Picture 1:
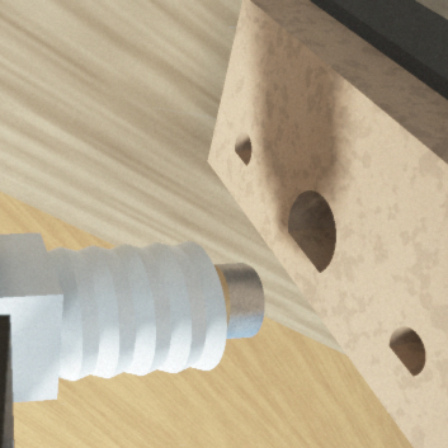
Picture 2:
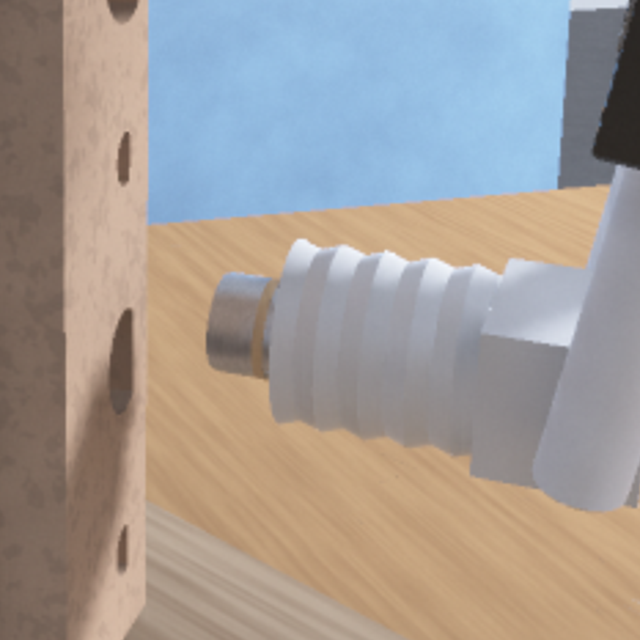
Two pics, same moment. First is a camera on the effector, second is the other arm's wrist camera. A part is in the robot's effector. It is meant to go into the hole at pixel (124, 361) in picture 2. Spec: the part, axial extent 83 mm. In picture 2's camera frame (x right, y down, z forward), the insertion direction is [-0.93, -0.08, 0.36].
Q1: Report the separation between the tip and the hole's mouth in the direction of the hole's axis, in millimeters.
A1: 12.5 mm
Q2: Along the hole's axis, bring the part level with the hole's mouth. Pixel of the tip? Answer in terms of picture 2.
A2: [148, 313]
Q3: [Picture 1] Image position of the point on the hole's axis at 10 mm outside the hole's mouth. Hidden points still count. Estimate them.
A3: [265, 238]
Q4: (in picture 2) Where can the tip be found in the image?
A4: [220, 320]
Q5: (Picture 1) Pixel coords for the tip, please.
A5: [246, 301]
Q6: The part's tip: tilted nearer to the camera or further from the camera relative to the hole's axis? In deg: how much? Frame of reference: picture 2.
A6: further, 2.5 deg
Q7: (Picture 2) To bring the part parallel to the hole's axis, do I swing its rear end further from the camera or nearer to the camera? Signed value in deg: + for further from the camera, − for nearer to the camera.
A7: 2.5
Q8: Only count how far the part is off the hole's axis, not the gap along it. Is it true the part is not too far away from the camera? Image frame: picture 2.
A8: No
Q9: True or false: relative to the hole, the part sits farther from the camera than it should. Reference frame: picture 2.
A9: True
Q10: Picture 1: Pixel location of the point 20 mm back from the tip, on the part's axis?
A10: [158, 306]
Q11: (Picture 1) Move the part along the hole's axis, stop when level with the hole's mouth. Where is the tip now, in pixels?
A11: [299, 293]
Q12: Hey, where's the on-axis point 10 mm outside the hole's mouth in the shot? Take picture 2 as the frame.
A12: [184, 367]
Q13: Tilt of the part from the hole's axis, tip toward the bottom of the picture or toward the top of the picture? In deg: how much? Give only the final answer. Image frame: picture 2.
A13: up, 3.7 deg
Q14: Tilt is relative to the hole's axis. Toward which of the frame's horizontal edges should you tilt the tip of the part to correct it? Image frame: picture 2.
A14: Toward the bottom edge
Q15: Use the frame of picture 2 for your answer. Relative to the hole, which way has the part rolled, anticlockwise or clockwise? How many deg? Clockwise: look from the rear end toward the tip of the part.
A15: anticlockwise, 11.7 deg
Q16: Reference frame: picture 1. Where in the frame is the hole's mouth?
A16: [310, 232]
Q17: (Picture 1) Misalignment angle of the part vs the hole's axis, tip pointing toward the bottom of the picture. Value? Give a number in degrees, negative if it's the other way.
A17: 4.4
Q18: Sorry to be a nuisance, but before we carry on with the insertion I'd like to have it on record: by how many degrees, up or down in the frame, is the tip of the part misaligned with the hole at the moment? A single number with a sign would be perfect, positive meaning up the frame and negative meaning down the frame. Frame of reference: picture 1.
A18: -4.4°
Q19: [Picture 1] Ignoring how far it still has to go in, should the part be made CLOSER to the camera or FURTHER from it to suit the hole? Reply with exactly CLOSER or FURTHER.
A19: CLOSER
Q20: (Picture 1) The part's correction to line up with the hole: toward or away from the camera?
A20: Toward
